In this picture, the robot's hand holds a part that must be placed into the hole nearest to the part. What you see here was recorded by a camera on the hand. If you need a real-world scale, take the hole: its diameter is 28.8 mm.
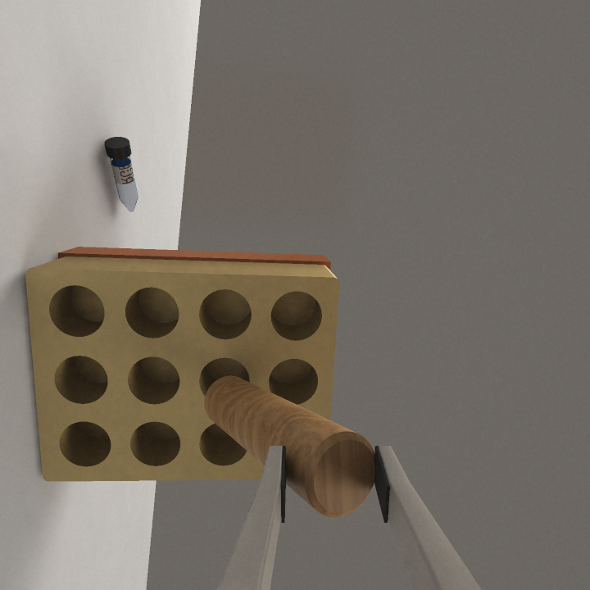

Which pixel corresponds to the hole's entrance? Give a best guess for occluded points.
(224, 381)

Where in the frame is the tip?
(227, 399)

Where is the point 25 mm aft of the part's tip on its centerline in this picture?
(243, 410)

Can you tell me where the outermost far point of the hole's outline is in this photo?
(220, 404)

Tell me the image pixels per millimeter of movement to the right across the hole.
1.8

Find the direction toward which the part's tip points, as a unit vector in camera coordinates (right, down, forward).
[-0.45, 0.00, 0.90]

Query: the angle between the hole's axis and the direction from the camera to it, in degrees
24

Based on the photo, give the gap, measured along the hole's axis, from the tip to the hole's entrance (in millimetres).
15.2

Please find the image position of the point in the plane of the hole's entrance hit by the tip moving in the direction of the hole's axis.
(229, 388)

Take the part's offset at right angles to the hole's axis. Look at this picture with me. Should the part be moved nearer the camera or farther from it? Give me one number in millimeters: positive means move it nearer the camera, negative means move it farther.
+3.7 mm

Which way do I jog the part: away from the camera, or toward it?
toward

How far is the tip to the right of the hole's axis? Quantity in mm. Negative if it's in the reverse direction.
3.3

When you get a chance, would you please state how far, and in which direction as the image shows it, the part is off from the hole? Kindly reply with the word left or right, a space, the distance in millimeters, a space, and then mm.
right 3.3 mm

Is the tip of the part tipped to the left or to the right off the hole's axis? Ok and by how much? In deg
19° left

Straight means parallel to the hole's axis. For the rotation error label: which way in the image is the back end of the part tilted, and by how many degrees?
Right, 19°

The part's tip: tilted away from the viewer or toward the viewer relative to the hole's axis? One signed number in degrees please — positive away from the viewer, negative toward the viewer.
16

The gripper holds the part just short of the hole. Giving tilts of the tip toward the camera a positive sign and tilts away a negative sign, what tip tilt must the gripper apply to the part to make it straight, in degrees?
+16°
